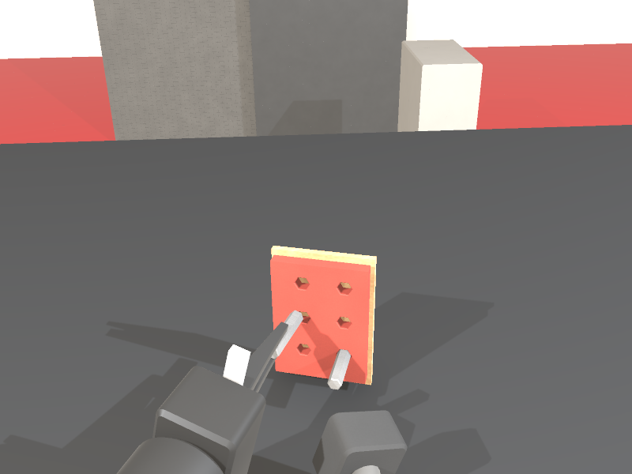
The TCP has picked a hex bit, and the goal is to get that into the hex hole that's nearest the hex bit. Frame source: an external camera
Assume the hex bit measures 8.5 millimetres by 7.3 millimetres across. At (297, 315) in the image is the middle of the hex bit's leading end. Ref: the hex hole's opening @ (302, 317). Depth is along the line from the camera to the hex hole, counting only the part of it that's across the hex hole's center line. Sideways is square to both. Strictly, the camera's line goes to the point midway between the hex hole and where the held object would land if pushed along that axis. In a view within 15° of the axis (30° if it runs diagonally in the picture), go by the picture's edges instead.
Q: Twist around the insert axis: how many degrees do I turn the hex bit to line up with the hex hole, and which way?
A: 14.4°, counterclockwise

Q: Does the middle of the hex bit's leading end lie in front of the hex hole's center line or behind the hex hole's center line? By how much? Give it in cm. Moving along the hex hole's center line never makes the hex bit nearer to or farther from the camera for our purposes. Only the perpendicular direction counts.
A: in front, 0.3 cm

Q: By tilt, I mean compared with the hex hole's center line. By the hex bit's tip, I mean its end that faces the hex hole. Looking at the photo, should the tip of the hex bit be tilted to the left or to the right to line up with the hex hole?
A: To the left.

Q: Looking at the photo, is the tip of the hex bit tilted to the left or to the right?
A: To the right.
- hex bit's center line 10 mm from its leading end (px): (290, 325)
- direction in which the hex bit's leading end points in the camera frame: [0.34, -0.44, 0.83]
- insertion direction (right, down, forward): [0.23, -0.46, 0.86]
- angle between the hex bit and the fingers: 0.0 deg
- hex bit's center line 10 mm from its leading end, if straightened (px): (292, 325)
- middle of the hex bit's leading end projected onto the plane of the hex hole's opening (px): (298, 311)
